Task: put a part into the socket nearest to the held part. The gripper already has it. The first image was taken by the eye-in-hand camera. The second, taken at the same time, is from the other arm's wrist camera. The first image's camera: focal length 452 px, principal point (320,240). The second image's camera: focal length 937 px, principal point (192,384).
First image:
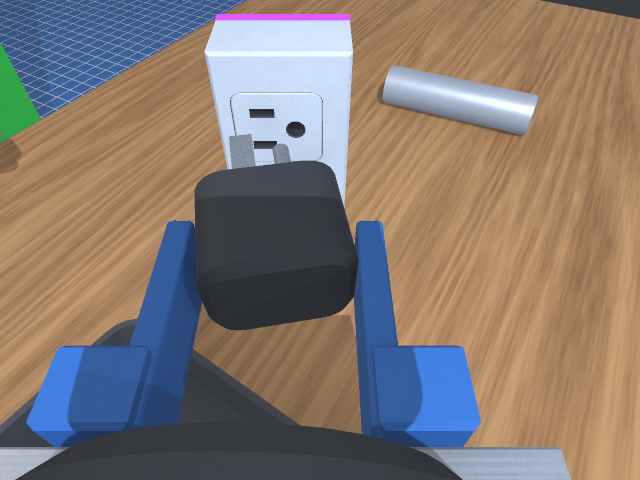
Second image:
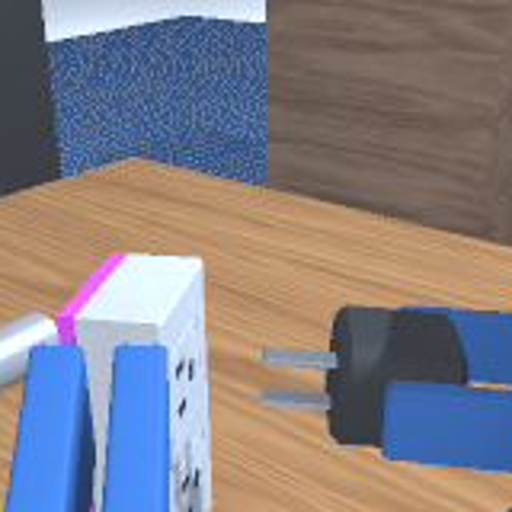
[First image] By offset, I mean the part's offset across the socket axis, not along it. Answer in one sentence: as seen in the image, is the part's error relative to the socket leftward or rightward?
Its error is leftward.
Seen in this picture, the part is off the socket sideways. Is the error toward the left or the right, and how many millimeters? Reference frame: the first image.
Toward the left, 4.8 mm
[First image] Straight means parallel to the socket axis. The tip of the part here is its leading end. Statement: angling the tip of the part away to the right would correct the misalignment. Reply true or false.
true
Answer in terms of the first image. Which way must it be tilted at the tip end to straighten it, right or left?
right
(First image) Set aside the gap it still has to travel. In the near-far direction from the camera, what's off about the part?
It's too near the camera.
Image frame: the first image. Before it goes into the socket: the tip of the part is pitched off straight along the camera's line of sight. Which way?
Toward the lens
